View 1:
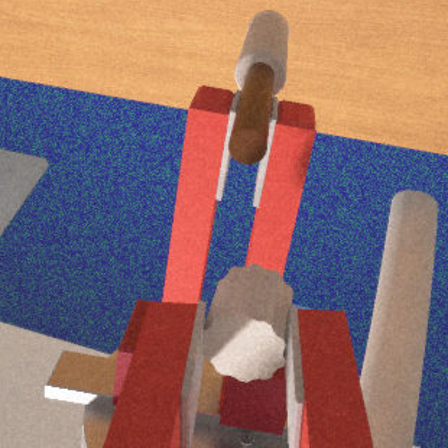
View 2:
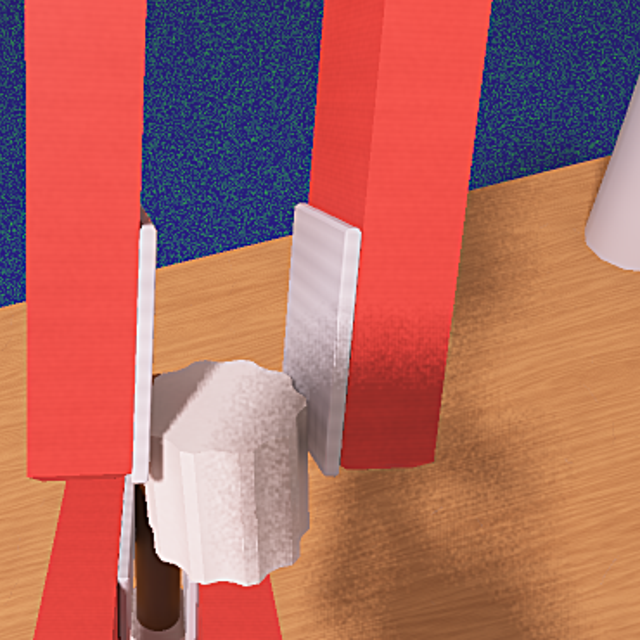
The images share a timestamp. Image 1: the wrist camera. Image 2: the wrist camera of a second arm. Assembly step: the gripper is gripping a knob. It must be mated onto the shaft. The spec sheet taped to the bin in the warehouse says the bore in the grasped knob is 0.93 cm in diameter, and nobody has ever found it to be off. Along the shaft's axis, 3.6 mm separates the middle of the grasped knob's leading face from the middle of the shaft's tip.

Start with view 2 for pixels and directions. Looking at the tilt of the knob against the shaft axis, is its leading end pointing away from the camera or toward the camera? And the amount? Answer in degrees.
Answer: Away, 2°
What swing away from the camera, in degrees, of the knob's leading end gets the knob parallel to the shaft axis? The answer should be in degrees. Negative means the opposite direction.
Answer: -2
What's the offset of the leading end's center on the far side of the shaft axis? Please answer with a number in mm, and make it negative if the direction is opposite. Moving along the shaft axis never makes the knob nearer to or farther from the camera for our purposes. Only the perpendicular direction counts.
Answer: -37.7
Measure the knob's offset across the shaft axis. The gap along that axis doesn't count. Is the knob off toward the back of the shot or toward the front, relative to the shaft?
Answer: Toward the front
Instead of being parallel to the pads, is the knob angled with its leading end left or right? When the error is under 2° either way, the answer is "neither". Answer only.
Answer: Right
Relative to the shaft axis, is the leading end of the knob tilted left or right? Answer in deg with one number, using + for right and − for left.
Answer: +5
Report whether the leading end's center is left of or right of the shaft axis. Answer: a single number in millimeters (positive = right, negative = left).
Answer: +10.4
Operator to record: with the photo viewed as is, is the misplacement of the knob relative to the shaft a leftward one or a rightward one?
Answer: Rightward
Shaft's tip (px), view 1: x=247, y=147
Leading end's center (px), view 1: x=255, y=295
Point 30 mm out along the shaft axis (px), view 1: x=234, y=221
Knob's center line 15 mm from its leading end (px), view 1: x=244, y=342
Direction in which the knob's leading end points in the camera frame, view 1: [0.15, -0.37, 0.92]
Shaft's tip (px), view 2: x=158, y=386
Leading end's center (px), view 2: x=228, y=521
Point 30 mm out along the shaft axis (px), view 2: x=159, y=226
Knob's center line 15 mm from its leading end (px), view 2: x=220, y=416
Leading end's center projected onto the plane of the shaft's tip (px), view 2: x=227, y=546
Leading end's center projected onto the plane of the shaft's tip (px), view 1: x=256, y=285
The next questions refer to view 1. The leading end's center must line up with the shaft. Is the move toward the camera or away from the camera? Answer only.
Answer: Toward
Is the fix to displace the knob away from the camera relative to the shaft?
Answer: No
